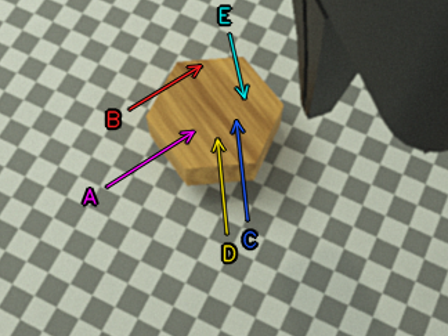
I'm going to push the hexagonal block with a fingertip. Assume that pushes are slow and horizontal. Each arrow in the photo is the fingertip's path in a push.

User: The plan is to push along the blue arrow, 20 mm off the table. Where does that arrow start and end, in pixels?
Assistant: From (247, 220) to (236, 121)

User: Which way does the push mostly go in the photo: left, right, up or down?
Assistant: up

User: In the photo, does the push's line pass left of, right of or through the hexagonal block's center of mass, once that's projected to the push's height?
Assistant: Right of it

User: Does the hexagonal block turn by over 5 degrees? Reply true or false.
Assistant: true
